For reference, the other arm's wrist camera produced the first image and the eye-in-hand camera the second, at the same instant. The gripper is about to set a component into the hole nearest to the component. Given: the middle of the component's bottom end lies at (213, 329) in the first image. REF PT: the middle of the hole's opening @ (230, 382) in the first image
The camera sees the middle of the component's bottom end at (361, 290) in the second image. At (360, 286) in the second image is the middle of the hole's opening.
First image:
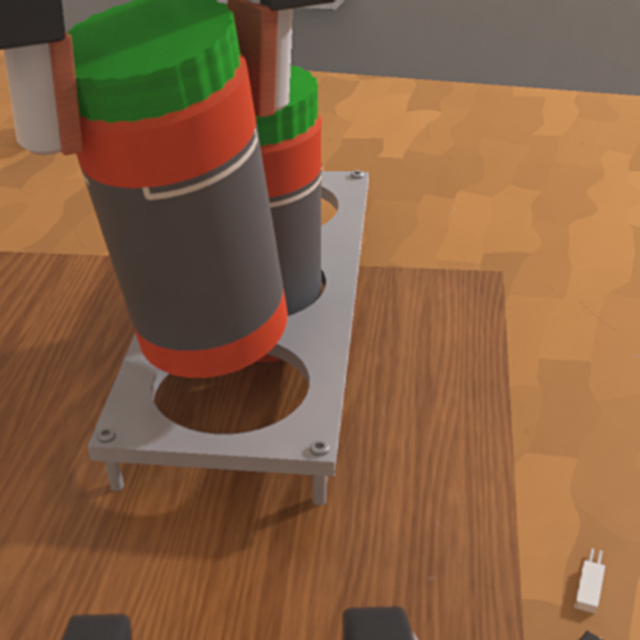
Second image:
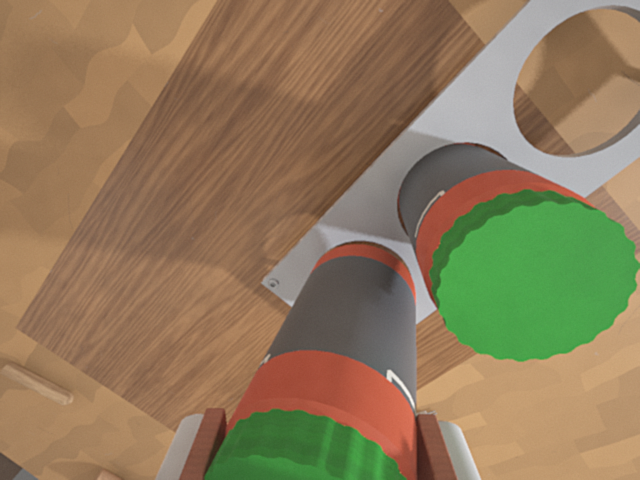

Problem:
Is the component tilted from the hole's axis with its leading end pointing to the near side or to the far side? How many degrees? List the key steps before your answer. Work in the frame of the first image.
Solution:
If it were straight, the component would be seen about 56° from end-on
It's seen about 52° from end-on
Its tail end leans 56 - 52 = 4° to the near side, so its leading end points to the far side
=> Far side, 4°
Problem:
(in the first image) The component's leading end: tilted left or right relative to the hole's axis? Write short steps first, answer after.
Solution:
Leading end at (213, 329)
50 mm back along its center line: (184, 211)
If it were straight, that would be at (201, 203)
The difference has a component of 17.5 px left
At about 3.05 px/mm, that's 17.5 / 3.05 = 5.7 mm
Its tail end leans asin(5.7 / 50) = 7° that way, so its leading end points right
=> Right
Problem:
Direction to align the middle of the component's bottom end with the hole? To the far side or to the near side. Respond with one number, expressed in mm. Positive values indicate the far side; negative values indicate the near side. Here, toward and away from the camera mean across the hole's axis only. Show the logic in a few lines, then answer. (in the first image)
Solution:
The first image: leading end at (213, 329), hole at (230, 382)
The second image: leading end at (361, 290), hole at (360, 286)
Let g be the gap along the axis, d the offset away from the first image's camera, and s the offset to the right in the first image
s ≈ -4.5 mm
In the first image it looks 19.8 mm out along the axis: 0.79 g + 0.61 d + 0.01 s = 19.8
In the second image it looks 1.9 mm out along the axis: 0.52 g - 0.73 d + 0.44 s = 1.9
Solving: g = 18.9 mm, d = 8.1 mm
=> -8.1
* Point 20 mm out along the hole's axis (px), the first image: (226, 338)
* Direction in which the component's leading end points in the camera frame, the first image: [0.18, 0.66, 0.73]
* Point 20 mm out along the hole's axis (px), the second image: (360, 306)
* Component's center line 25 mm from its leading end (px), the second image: (353, 319)
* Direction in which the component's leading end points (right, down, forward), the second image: [0.25, -0.41, 0.88]
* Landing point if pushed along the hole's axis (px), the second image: (360, 272)
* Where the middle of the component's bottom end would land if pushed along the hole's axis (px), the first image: (217, 370)
